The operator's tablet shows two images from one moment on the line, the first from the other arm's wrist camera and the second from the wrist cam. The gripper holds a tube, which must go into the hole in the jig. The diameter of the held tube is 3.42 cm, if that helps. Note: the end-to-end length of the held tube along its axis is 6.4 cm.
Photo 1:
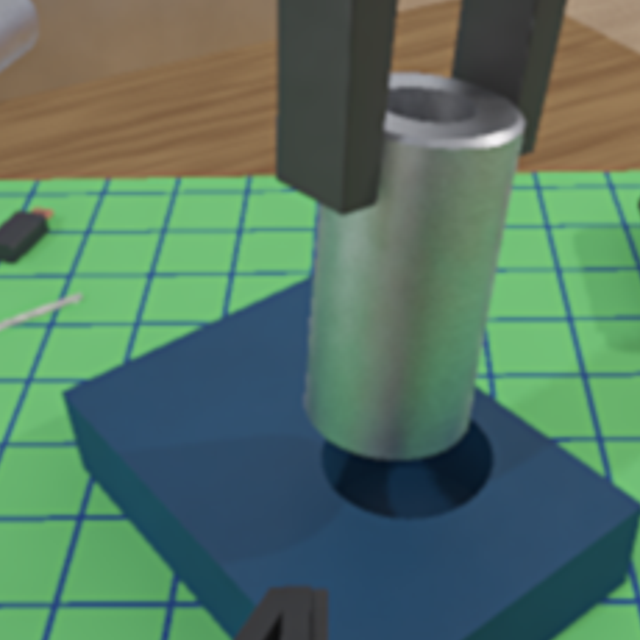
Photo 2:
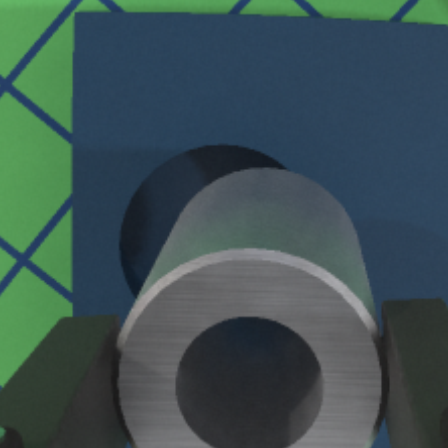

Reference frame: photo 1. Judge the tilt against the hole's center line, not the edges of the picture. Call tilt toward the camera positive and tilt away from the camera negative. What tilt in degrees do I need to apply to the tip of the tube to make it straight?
-6°

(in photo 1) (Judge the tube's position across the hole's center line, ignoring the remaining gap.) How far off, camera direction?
4.3 mm too close to the camera.

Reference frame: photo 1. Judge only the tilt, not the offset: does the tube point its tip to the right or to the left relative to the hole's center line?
Left

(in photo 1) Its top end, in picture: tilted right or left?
right

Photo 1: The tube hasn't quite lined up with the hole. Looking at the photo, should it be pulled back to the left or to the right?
It should be pulled back to the right.

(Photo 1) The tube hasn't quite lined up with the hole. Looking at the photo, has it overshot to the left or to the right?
It has overshot to the left.
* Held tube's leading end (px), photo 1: (386, 407)
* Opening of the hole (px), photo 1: (407, 454)
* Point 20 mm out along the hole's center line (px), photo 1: (407, 386)
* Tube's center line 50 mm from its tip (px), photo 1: (416, 182)
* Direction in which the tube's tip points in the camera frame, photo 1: [-0.09, 0.82, 0.57]
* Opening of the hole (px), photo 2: (220, 244)
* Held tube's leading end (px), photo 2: (263, 264)
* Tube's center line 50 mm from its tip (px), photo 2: (253, 351)
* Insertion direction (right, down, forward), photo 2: [-0.25, -0.35, 0.90]
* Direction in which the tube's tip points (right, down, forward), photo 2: [-0.10, -0.36, 0.93]
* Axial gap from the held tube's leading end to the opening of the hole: 18.0 mm
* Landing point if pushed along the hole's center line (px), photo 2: (252, 242)
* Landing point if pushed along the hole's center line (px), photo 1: (387, 468)

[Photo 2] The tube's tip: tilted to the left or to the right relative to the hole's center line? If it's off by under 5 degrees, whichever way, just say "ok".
Right

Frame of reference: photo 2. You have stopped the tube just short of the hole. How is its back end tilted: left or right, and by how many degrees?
Left, 9°
